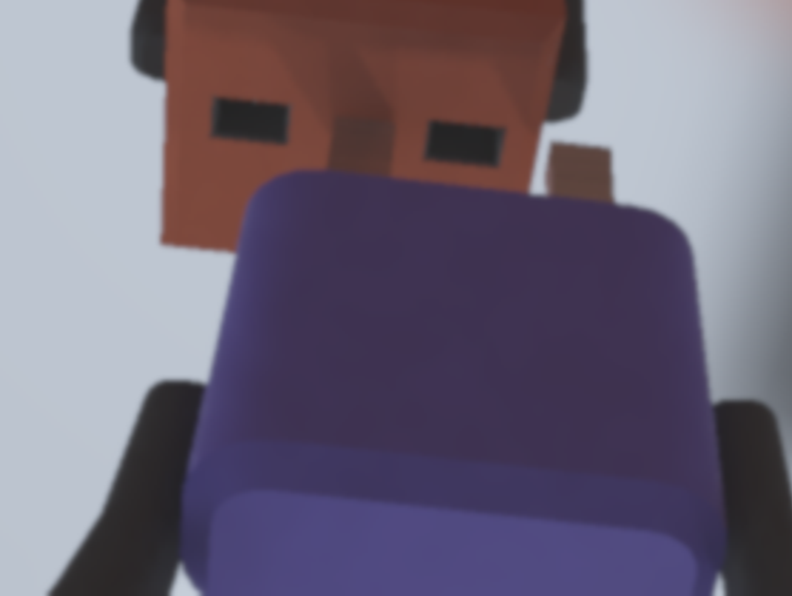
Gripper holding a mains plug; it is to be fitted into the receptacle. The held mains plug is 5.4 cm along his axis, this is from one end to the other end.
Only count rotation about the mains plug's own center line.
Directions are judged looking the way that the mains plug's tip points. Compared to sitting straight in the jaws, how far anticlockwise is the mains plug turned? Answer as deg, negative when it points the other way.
-6.4
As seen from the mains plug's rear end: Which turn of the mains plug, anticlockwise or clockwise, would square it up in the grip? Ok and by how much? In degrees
6.4° anticlockwise
